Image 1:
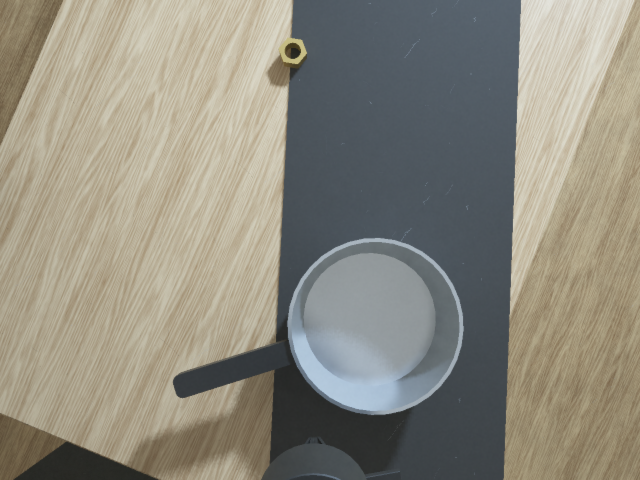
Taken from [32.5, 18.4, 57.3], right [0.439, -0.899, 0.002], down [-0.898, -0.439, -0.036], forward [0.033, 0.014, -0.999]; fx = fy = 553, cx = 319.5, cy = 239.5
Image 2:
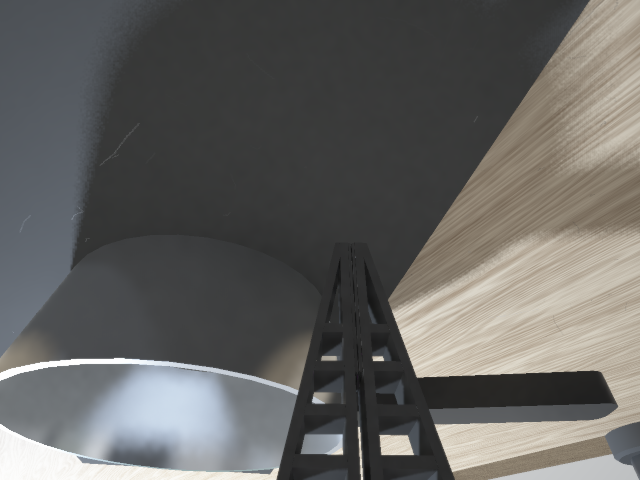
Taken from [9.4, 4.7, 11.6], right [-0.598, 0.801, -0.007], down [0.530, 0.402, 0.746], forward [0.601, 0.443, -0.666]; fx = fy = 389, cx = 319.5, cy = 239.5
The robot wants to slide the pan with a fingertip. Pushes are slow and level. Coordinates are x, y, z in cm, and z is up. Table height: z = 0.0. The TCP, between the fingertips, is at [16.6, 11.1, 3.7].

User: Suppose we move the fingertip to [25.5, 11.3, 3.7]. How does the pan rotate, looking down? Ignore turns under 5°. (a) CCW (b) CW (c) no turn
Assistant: c
